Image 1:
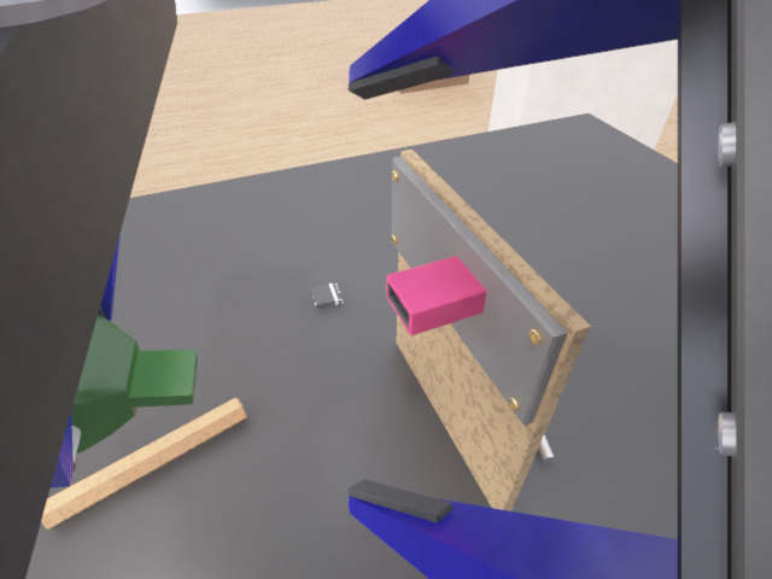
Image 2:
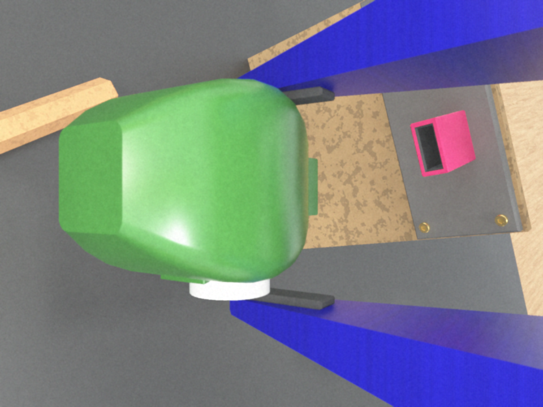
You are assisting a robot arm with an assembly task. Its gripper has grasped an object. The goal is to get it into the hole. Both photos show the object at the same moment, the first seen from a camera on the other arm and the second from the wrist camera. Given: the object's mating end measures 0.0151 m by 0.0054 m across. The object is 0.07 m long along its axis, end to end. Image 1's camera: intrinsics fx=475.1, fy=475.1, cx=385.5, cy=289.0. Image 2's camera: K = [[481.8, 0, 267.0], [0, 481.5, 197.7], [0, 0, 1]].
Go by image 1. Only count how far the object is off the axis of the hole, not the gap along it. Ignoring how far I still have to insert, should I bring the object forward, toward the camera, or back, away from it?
I should bring it forward.

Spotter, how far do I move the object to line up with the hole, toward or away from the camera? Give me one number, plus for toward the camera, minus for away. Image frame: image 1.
+3.9 mm

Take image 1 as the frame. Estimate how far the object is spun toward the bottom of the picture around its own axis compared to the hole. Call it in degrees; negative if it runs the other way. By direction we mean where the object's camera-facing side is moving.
9

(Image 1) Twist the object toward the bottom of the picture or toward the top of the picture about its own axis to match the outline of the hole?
up

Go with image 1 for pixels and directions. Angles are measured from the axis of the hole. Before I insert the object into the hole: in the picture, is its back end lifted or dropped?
Lifted

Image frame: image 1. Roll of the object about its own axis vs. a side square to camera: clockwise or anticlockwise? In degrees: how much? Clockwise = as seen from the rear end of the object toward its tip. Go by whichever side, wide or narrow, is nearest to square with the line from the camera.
31° anticlockwise
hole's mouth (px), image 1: (398, 305)
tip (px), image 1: (194, 376)
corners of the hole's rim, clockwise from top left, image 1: (388, 284), (408, 314), (407, 327), (388, 296)
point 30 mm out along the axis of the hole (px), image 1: (308, 332)
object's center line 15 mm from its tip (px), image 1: (138, 378)
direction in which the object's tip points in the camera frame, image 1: [0.96, 0.02, 0.27]
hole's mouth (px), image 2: (428, 148)
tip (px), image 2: (309, 187)
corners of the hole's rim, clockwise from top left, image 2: (416, 129), (431, 125), (441, 167), (426, 170)
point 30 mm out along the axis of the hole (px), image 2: (387, 163)
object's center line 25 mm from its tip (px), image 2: (256, 185)
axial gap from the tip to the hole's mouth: 64.6 mm
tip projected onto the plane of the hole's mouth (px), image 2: (416, 149)
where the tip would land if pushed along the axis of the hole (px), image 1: (397, 314)
